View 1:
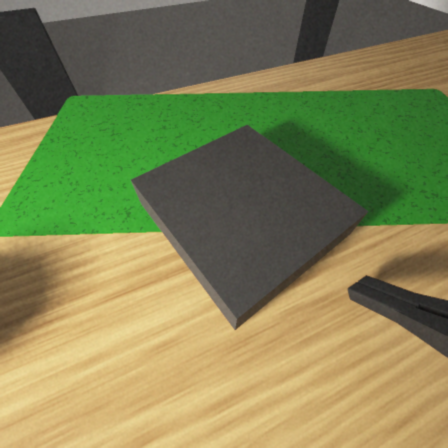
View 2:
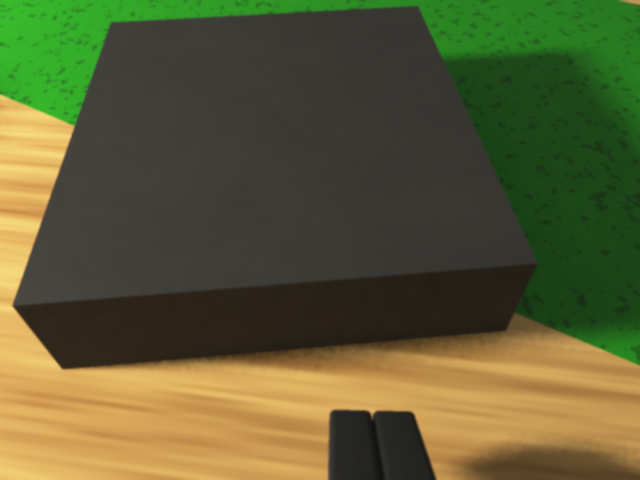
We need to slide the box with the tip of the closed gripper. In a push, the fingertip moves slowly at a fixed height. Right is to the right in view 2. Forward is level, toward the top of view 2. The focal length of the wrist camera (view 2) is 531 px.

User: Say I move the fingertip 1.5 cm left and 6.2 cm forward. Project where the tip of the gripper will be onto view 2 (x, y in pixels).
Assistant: (313, 242)

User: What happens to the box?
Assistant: It slides along with almost no turn.
